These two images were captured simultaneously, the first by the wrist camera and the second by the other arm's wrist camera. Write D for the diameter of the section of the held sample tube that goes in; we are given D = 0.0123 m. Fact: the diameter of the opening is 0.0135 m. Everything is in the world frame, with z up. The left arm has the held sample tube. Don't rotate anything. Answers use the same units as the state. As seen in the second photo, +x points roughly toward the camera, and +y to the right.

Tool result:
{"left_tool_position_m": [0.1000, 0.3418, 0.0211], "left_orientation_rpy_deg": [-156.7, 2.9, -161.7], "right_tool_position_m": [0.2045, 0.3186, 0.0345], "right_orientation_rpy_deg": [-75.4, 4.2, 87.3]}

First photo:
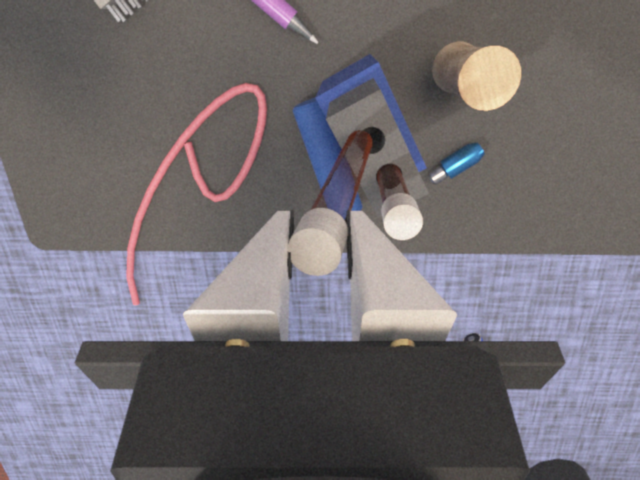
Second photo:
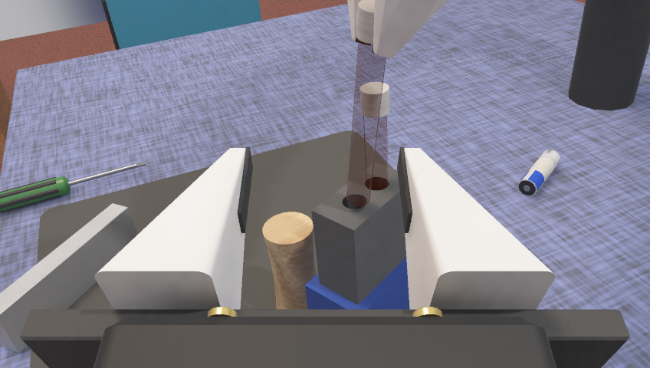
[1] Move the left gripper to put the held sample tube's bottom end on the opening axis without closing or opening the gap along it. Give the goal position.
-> [0.0943, 0.3402, 0.0211]
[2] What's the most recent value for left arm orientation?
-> [-156.7, 2.9, -161.7]
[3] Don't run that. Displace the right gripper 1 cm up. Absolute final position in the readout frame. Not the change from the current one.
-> [0.2045, 0.3186, 0.0445]
